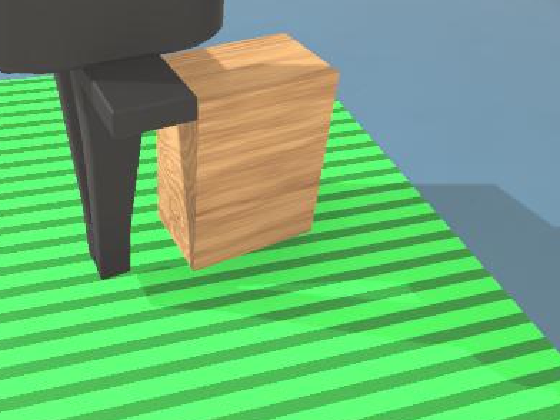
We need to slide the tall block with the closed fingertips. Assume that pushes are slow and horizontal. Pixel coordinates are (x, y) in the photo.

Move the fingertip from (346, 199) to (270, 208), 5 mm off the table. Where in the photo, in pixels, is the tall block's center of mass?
(239, 151)

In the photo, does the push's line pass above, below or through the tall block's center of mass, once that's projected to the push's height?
Through it

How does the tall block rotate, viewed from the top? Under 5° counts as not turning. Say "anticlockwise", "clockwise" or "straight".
straight
